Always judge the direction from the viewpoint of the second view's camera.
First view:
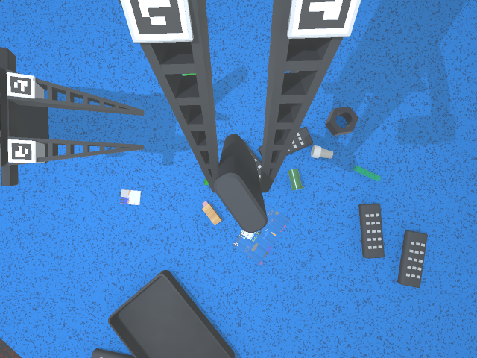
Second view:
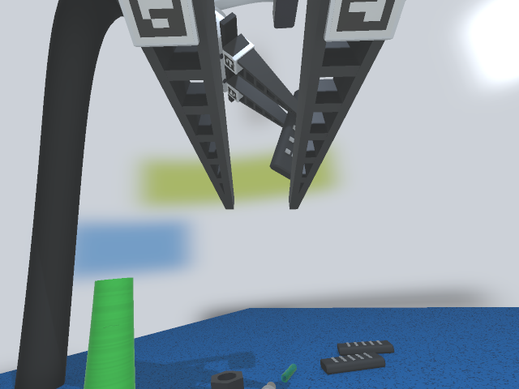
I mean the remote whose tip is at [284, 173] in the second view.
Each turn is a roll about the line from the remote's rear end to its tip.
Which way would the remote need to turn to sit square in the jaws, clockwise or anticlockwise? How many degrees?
Anticlockwise, 32°
